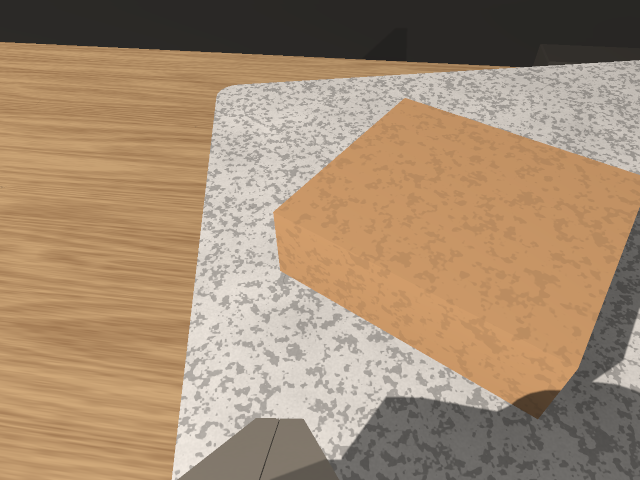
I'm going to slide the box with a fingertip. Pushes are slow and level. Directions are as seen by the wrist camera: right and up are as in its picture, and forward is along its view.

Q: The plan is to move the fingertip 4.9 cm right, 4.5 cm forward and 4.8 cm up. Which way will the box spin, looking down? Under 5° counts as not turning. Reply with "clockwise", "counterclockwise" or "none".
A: none
